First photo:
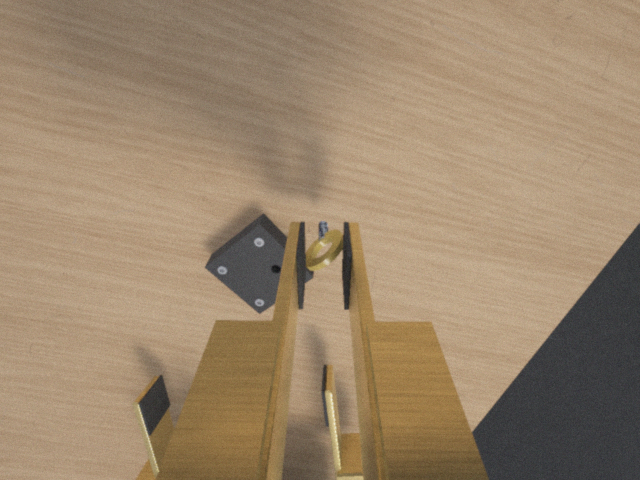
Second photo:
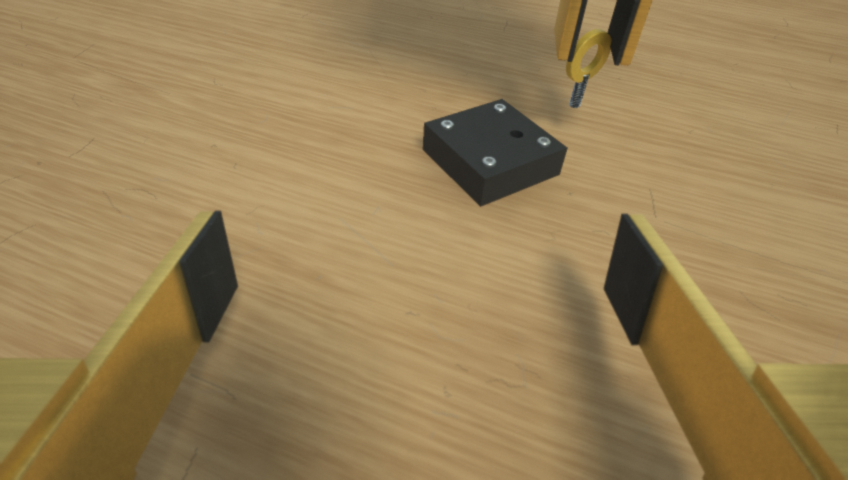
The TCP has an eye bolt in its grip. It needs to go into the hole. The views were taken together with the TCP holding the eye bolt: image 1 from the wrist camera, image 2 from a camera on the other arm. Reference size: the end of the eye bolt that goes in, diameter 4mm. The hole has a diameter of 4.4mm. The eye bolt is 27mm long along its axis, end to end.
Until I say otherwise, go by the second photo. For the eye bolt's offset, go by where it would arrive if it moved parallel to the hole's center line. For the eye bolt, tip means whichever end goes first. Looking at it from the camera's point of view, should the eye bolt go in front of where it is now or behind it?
front
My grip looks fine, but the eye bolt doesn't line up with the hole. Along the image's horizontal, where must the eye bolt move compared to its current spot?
To the left of it.
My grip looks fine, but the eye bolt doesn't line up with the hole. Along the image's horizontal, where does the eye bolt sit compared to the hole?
To the right of it.
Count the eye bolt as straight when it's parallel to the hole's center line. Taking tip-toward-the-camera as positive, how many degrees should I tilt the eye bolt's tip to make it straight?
2 degrees
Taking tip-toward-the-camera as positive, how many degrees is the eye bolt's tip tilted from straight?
-2 degrees
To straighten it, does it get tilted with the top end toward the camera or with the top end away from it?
Top away
